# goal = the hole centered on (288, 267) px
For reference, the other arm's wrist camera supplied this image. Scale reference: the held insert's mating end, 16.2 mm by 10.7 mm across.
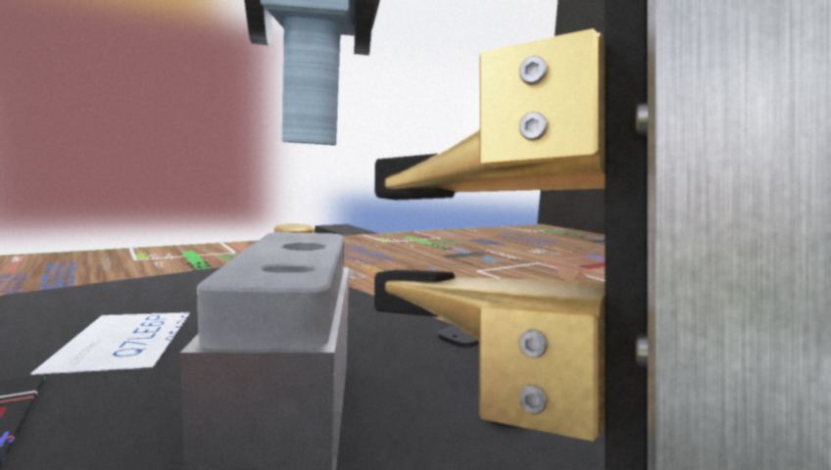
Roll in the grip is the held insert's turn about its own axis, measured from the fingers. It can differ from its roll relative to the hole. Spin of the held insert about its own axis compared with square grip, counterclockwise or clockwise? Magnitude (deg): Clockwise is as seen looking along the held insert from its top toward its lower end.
7° clockwise
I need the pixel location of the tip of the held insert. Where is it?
(309, 143)
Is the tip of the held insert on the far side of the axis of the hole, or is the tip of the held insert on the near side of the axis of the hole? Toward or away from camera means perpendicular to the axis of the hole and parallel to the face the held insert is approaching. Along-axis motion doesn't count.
Near side
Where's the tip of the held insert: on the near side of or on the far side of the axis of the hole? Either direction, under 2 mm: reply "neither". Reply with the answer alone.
Near side
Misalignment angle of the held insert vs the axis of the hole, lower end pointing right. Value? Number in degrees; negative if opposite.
-1
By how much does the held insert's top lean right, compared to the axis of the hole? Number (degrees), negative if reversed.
+1
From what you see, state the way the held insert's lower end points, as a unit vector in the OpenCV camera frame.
[-0.06, 0.98, 0.16]
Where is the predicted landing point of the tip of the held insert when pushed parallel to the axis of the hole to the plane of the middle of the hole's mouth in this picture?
(308, 280)
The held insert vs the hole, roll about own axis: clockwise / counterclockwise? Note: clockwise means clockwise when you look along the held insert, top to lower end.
Clockwise
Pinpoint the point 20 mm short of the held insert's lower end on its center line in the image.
(311, 74)
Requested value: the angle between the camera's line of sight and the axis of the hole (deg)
77
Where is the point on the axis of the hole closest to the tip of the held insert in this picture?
(288, 144)
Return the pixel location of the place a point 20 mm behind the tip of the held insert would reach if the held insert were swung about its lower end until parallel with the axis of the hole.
(310, 74)
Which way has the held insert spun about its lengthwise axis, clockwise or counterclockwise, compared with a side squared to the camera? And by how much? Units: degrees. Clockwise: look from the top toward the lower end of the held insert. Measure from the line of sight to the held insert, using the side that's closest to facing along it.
11° clockwise
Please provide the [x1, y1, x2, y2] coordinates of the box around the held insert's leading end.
[281, 141, 336, 145]
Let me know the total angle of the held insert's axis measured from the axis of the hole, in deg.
1
